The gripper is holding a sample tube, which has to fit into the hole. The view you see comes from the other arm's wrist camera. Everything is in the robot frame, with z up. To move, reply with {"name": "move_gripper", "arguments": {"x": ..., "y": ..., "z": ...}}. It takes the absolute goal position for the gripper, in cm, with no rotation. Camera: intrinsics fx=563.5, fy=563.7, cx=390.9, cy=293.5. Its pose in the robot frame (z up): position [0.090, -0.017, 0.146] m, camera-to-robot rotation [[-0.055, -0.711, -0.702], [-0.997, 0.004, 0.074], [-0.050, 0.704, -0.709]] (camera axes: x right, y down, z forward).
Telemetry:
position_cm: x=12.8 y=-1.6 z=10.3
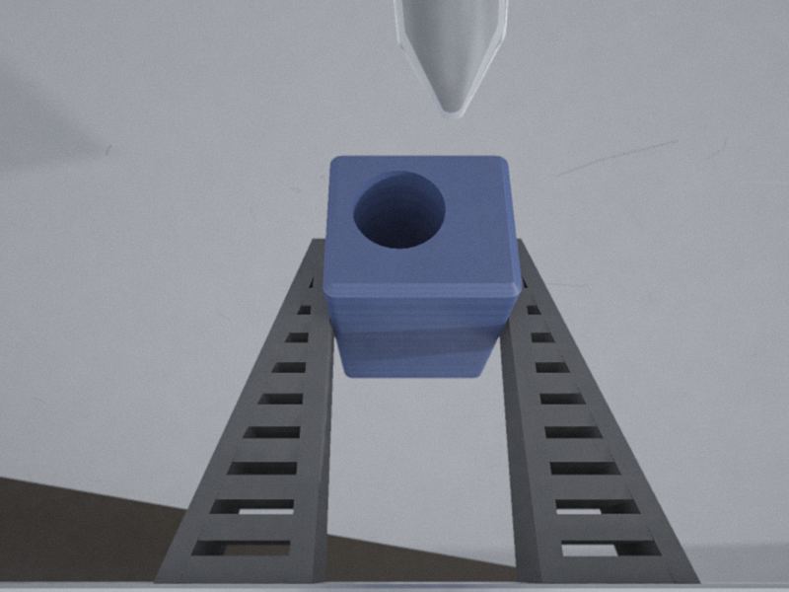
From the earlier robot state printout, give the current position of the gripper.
x=12.8 y=-1.6 z=10.3
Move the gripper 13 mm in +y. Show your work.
Now at x=12.8 y=-1.6 z=10.3
Move by x=0.0 y=1.3 z=0.0
x: 12.8 + 0.0 = 12.8
y: -1.6 + 1.3 = -0.3
z: 10.3 + 0.0 = 10.3
=> {"name": "move_gripper", "arguments": {"x": 12.8, "y": -0.3, "z": 10.3}}
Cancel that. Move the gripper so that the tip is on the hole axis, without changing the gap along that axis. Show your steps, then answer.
Now at x=12.8 y=-1.6 z=10.3
Move by x=0.2 y=0.6 z=-0.4
x: 12.8 + 0.2 = 13.0
y: -1.6 + 0.6 = -1.0
z: 10.3 - 0.4 = 9.9
=> {"name": "move_gripper", "arguments": {"x": 13.0, "y": -1.0, "z": 9.9}}
